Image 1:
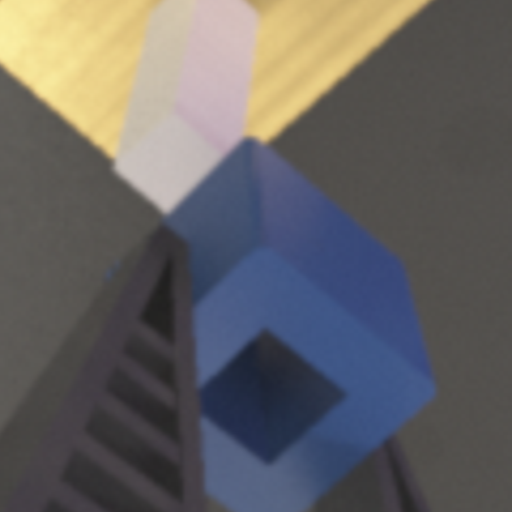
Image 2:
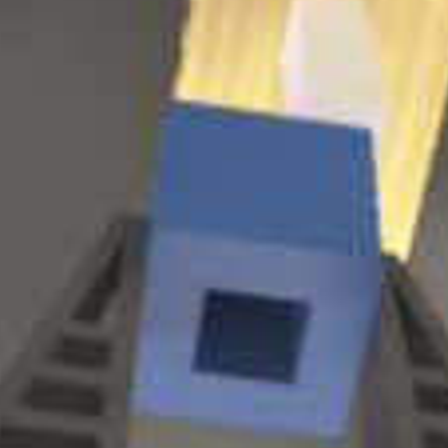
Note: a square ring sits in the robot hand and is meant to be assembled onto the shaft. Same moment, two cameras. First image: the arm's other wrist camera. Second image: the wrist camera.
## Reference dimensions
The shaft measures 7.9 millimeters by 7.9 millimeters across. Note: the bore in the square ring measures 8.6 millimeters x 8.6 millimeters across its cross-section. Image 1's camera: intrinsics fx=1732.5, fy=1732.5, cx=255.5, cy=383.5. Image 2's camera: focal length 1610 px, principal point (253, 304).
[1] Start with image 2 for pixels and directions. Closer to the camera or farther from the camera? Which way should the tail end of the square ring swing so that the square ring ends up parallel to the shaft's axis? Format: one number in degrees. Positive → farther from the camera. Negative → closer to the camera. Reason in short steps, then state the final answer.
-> If it were straight, the square ring would be seen about 25° from end-on
It's seen about 33° from end-on
Its tail end leans 33 - 25 = 8° farther from the camera, so its leading end points closer to the camera
Answer: -8
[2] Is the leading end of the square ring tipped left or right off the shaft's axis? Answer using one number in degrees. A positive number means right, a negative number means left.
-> 2
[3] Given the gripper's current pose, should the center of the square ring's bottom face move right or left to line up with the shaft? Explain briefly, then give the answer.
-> Leading end at (254, 198), shaft at (339, 137)
Gap along the axis ≈ 10.9 mm
Pushed straight on, it lands at (253, 150)
Its miss has a component of 86.8 px left
Scale that way ≈ 10.42 px/mm
Offset = 86.8 / 10.42 = 8.3 mm
Answer: right
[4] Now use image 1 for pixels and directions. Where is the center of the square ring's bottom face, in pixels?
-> (254, 273)
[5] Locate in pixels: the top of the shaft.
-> (175, 168)
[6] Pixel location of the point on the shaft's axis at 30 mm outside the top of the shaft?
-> (137, 371)
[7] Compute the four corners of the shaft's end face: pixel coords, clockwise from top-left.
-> (112, 167), (173, 111), (239, 169), (178, 223)
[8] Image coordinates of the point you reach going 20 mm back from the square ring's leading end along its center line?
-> (266, 397)
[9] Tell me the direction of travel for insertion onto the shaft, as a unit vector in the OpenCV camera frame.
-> [0.06, -0.60, 0.80]
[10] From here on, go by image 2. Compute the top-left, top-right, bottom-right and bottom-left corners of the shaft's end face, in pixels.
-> (306, 92), (388, 105), (370, 181), (291, 168)
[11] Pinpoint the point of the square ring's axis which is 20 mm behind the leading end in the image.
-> (251, 336)
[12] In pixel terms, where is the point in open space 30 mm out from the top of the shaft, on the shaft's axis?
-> (361, 286)
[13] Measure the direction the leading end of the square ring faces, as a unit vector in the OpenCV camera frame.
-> [0.02, -0.60, 0.80]
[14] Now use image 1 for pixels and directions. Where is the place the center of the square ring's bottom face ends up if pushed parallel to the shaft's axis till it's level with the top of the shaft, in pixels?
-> (261, 206)
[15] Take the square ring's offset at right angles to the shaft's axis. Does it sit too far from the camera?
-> Yes.
